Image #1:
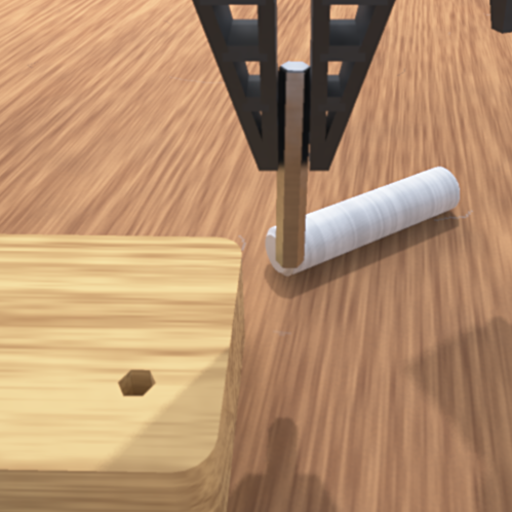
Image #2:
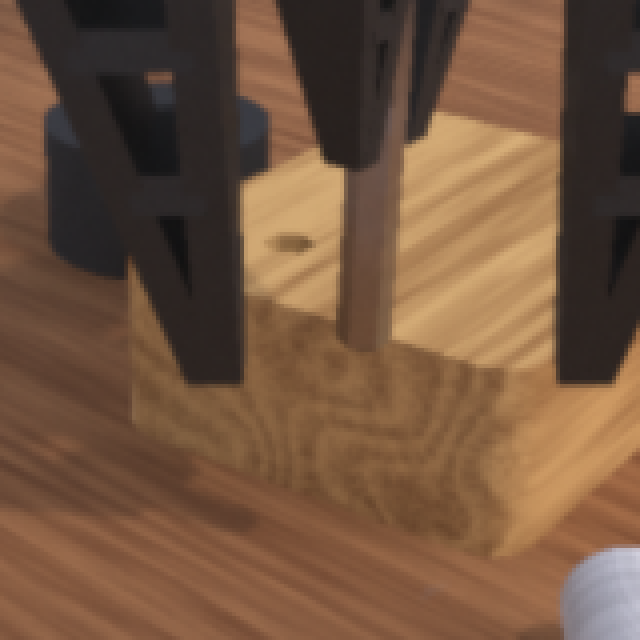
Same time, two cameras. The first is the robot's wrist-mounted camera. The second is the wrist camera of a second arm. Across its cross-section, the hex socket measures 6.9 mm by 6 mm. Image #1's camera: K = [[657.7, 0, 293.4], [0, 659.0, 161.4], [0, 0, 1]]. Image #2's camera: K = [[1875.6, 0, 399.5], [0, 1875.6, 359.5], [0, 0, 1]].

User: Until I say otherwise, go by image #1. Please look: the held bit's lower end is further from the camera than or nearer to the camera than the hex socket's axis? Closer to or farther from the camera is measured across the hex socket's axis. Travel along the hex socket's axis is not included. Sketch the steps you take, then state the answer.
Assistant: Image #1: leading end at x=289, y=261, hex socket at x=136, y=382
Image #2: leading end at x=362, y=341, hex socket at x=289, y=243
Let g be the gap along the axis, d the offset away from image #1's camera, and s the offset to the right in image #1
s ≈ 30.9 mm
In image #1 it looks 16.5 mm out along the axis: 0.68 g + 0.73 d - 0.13 s = 16.5
In image #2 it looks -10.7 mm out along the axis: 0.92 g - 0.17 d - 0.36 s = -10.7
Solving: g = 4.8 mm, d = 23.6 mm
Final answer: Further

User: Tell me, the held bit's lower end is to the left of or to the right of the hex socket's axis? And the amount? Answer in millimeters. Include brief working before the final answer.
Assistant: Leading end at x=289, y=261, hex socket at x=136, y=382
Gap along the axis ≈ 4.9 mm
Pushed straight in, it lands at x=289, y=279
Its miss has a component of 158.2 px to the right
Scale that way ≈ 5.11 px/mm
Offset = 158.2 / 5.11 = 31.0 mm
Final answer: Right, 31.0 mm

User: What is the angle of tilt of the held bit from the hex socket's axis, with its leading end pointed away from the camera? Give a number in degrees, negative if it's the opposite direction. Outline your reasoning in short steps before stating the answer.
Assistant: If it were straight, the held bit would be seen about 51° from end-on
It's seen about 53° from end-on
Its back end leans 53 - 51 = 2° further from the camera, so its leading end points nearer to the camera
Final answer: -2

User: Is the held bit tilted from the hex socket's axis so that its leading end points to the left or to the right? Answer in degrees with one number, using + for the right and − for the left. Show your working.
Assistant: Leading end at x=289, y=261
30 mm back along its center line: x=293, y=133
If it were straight, that would be at x=290, y=136
The difference has a component of 4.0 px to the right
At about 5.23 px/mm, that's 4.0 / 5.23 = 0.8 mm
Its back end leans asin(0.8 / 30) = 2° that way, so its leading end points to the left
Final answer: -2
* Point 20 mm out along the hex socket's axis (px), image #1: x=122, y=297
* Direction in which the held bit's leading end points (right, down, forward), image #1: [-0.03, 0.88, 0.47]
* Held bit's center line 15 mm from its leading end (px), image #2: x=370, y=218
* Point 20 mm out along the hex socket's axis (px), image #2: x=291, y=96
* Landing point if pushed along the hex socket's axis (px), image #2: x=361, y=380

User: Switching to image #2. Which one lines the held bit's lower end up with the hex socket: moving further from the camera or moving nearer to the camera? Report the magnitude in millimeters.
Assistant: Further, 38.1 mm

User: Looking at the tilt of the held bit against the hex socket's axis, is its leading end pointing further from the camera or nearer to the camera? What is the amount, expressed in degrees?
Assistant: Further, 2°
